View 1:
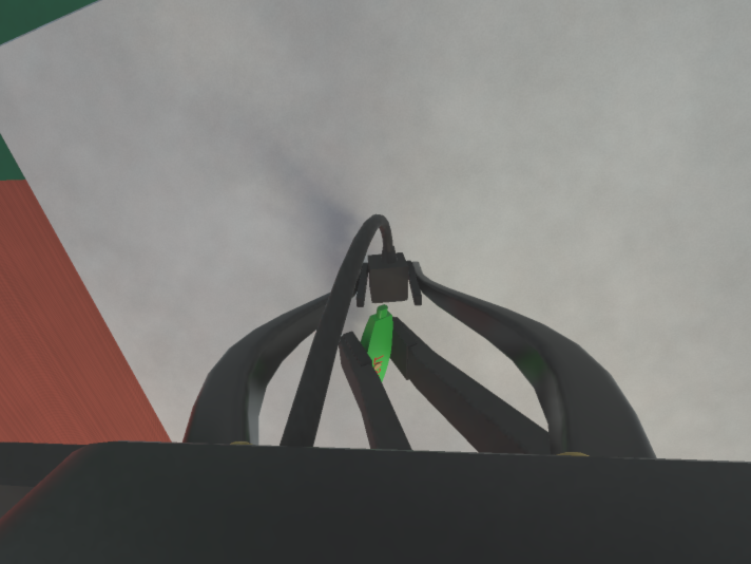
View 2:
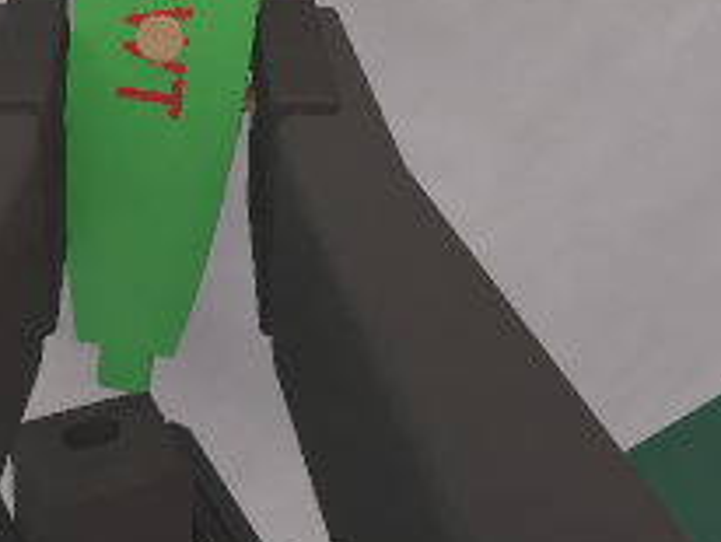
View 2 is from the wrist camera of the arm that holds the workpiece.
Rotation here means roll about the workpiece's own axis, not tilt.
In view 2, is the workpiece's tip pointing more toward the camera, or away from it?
Away

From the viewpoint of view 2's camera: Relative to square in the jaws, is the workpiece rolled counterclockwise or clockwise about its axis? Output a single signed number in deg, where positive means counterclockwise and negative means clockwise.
-8

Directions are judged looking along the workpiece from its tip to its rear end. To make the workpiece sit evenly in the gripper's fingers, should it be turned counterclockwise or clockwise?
Clockwise
